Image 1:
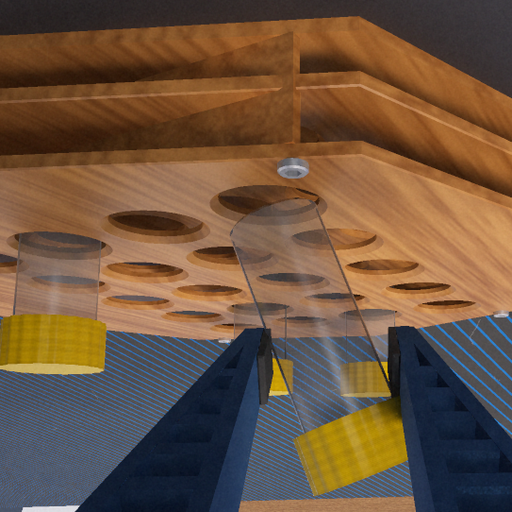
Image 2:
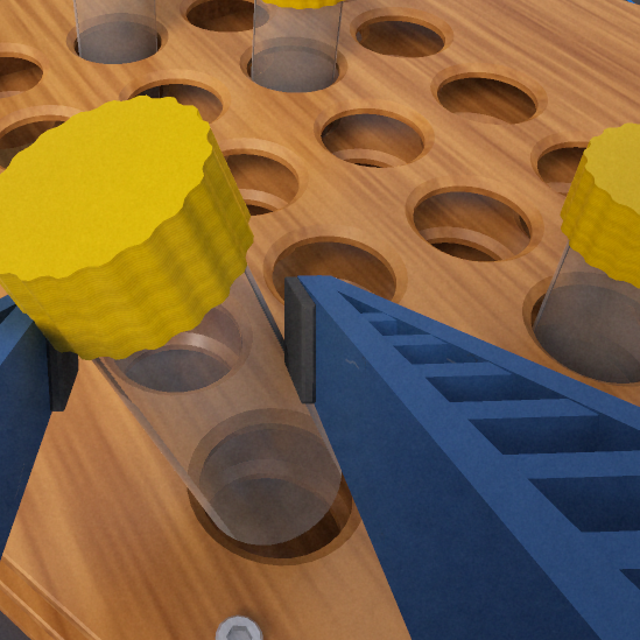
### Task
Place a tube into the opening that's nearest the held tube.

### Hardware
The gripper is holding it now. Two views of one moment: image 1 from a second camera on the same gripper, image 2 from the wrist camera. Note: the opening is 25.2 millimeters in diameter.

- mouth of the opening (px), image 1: (269, 206)
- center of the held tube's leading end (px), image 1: (272, 218)
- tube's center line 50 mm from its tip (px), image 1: (347, 410)
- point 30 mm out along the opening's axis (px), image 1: (267, 325)
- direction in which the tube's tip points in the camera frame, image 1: [-0.37, -0.91, 0.19]
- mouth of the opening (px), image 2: (276, 481)
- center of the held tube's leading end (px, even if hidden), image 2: (272, 479)
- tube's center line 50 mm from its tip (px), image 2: (144, 272)
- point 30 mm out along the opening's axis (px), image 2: (289, 362)
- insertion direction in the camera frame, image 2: [0.02, 0.71, 0.70]
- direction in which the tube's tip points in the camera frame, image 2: [0.37, 0.65, 0.66]
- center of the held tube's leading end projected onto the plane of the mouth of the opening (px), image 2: (271, 492)
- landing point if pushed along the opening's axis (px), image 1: (272, 203)

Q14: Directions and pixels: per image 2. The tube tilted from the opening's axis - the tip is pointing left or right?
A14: right

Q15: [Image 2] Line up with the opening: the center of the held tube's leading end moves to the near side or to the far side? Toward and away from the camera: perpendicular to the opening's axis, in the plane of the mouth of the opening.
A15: far side

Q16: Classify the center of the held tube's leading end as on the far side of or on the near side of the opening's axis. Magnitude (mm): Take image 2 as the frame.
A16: near side, 2.3 mm

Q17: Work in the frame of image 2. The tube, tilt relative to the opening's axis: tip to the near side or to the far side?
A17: far side

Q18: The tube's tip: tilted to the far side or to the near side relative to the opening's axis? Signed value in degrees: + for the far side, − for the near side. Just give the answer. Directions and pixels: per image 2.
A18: 4

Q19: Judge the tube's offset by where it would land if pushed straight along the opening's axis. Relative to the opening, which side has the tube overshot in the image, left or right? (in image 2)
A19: Left

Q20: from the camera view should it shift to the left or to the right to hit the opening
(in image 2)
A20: to the right

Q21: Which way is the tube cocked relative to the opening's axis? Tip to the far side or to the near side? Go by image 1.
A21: far side

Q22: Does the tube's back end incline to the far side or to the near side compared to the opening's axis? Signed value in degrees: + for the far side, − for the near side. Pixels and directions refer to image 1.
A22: -3
